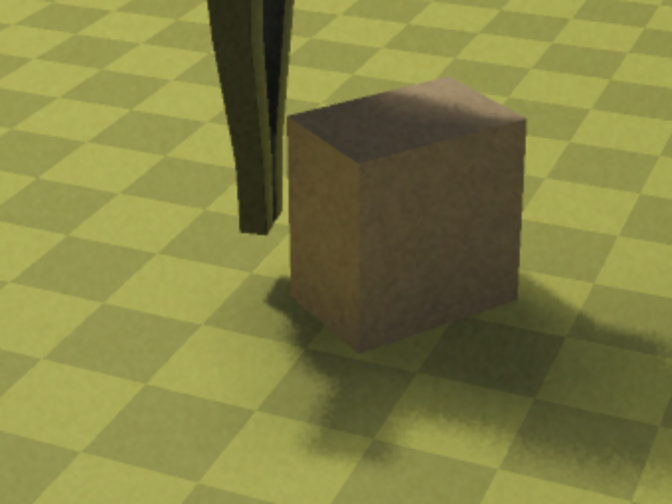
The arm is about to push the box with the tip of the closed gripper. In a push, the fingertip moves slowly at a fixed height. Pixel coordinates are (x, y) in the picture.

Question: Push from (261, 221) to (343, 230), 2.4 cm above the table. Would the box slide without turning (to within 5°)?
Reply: No
